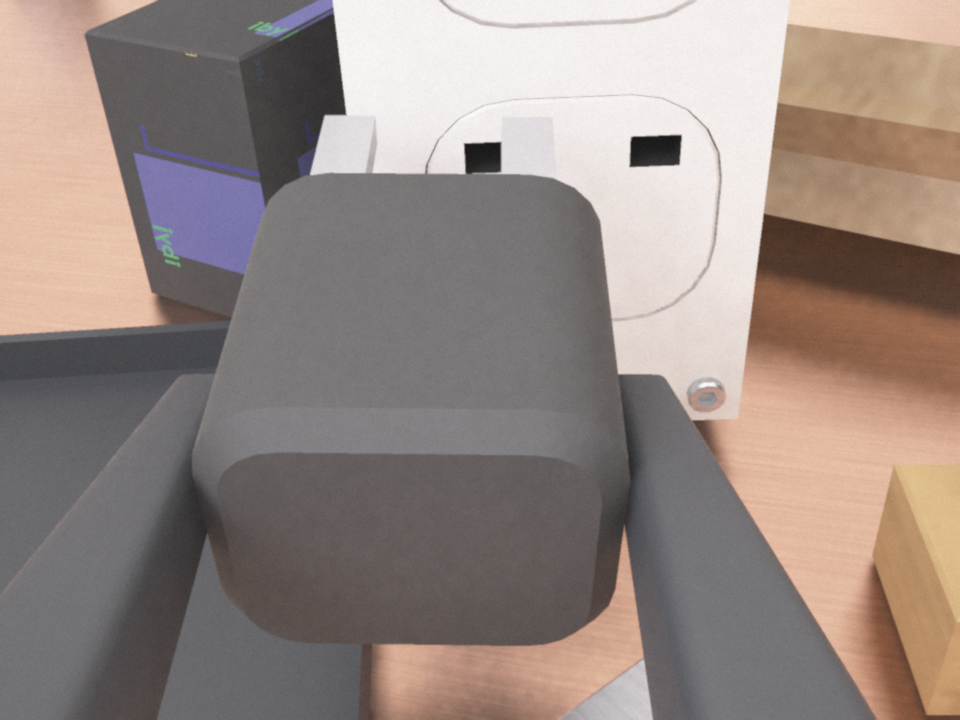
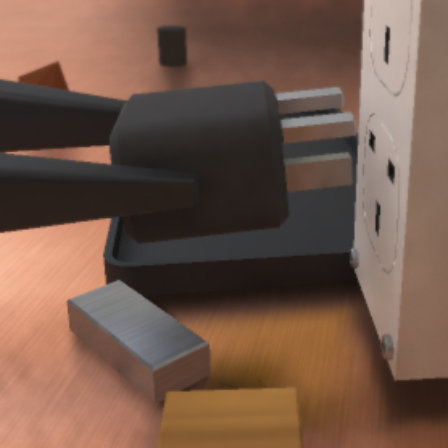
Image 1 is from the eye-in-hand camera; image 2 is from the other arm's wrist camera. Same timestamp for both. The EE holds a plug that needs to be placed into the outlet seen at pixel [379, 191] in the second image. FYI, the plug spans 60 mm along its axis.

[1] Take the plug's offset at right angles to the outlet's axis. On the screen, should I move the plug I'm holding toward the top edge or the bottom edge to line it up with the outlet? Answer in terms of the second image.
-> bottom

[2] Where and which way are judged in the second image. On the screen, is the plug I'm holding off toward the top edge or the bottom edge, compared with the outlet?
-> top

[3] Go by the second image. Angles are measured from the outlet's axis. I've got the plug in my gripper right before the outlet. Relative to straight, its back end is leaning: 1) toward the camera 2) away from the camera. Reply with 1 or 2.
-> 2

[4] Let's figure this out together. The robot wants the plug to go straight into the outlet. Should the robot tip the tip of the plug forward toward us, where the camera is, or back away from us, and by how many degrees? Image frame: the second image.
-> Back away from us, 3.2 degrees.

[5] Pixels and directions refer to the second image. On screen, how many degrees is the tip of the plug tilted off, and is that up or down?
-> 4.9°, up

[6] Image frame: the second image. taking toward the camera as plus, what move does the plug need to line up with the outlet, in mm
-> +14.0 mm

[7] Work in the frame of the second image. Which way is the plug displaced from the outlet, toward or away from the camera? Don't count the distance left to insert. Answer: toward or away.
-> away
